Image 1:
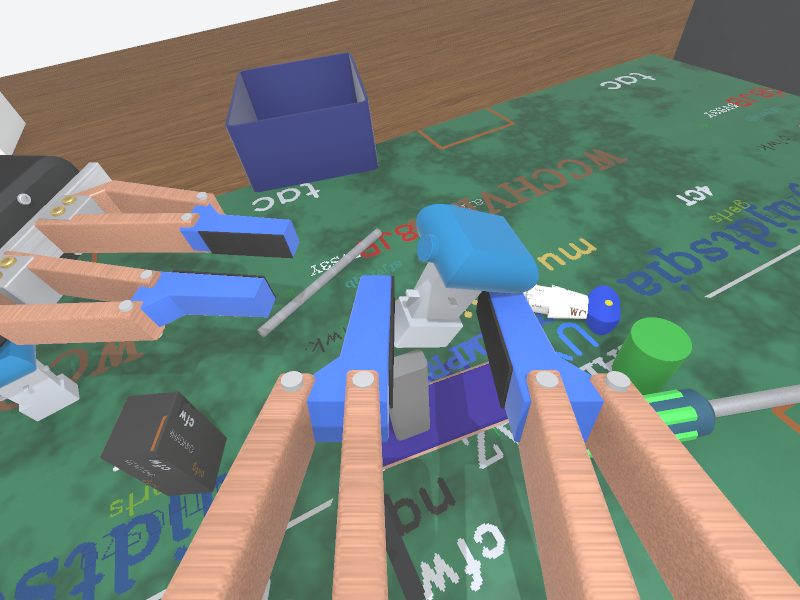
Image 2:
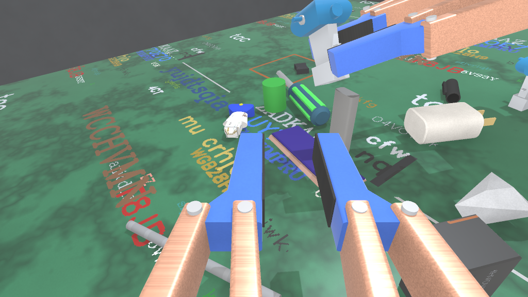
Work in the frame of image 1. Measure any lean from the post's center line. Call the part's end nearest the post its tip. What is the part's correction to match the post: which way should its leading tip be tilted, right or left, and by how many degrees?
Right, 29 degrees
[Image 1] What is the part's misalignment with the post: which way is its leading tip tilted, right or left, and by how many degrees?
Left, 29 degrees
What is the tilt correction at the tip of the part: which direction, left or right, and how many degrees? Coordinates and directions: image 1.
Right, 29°
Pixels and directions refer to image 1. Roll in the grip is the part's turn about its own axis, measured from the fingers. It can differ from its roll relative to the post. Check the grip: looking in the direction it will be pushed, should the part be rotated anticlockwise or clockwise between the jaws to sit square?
It should be rotated clockwise between the jaws.
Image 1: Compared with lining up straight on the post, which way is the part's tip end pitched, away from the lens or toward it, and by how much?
Toward the lens, 6°
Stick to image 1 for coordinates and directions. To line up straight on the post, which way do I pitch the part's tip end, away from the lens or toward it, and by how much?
Away from the lens, 6°
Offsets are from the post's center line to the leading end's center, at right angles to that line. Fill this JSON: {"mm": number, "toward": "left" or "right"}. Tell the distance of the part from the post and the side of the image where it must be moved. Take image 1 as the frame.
{"mm": 5.7, "toward": "left"}
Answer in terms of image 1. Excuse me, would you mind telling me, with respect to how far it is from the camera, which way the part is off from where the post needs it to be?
Too far from the camera
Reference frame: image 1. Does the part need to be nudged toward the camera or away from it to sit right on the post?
Toward it
